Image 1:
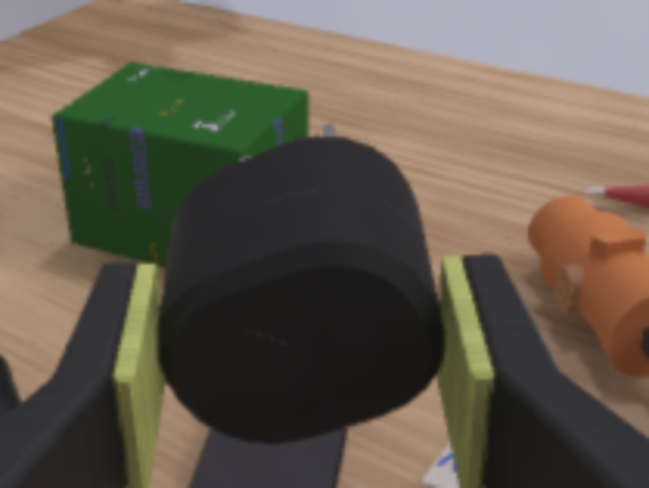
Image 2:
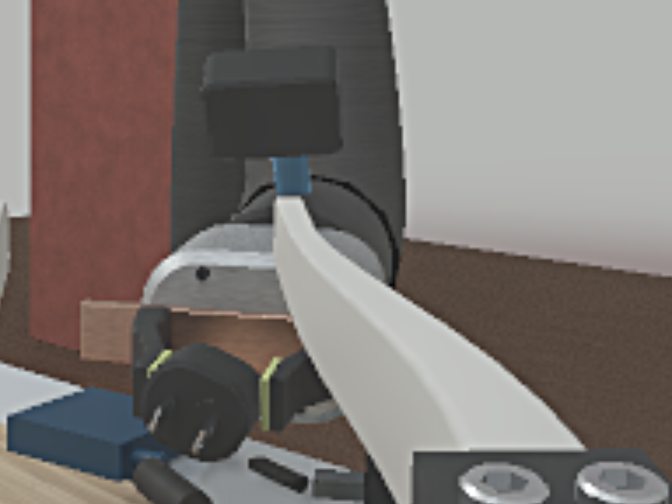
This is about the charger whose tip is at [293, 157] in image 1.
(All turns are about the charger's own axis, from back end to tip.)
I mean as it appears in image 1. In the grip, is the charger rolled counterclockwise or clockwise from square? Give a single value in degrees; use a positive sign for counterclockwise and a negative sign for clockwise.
22.1
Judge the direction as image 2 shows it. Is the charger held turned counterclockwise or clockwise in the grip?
clockwise
